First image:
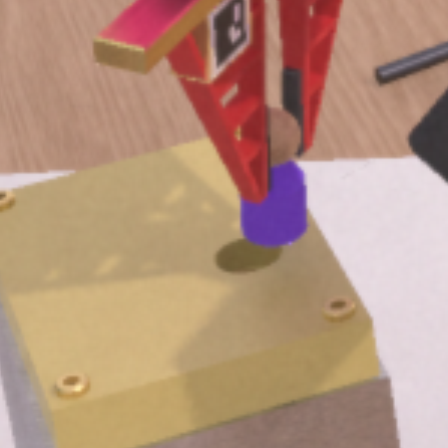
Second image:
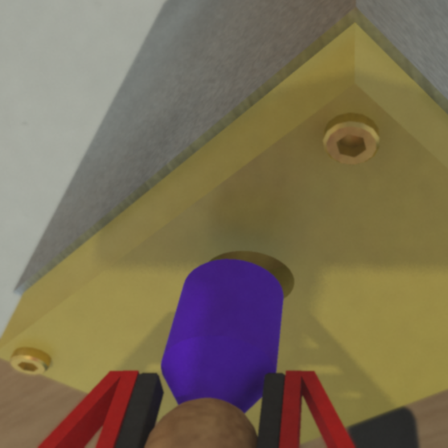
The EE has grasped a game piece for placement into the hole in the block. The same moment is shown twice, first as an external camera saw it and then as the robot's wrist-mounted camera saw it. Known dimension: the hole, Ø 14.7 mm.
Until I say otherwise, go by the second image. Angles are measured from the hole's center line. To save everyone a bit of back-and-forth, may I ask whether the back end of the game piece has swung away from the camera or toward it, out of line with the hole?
Toward
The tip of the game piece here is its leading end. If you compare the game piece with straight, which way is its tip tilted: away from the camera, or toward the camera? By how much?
Away from the camera, 7 degrees
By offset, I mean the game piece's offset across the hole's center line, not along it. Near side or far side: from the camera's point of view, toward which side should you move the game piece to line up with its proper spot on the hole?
Far side
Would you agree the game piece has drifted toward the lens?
Yes
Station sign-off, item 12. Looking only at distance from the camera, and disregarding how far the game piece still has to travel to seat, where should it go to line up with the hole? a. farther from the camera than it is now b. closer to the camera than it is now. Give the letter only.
a
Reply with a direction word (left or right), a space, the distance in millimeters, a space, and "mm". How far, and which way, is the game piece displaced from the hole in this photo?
left 2 mm
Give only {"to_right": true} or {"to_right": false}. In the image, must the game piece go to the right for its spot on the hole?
{"to_right": true}
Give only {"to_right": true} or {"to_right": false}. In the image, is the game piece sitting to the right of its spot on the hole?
{"to_right": false}
